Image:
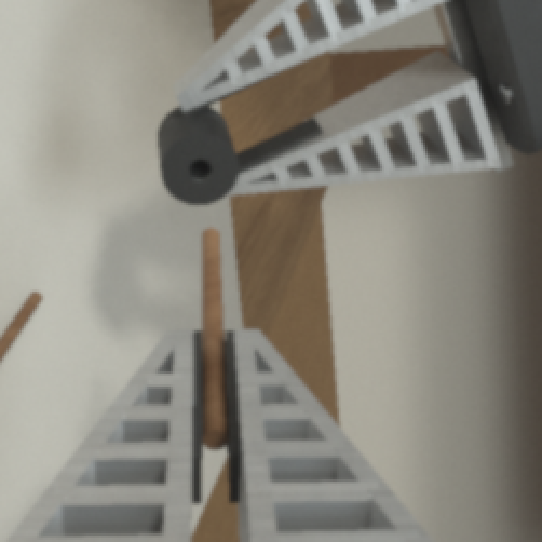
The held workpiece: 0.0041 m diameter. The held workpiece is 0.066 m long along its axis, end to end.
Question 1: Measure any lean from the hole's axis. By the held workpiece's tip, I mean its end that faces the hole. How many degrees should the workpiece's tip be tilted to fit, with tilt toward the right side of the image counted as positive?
-5°
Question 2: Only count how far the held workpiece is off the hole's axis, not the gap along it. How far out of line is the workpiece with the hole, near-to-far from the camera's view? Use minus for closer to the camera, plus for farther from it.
+5 mm
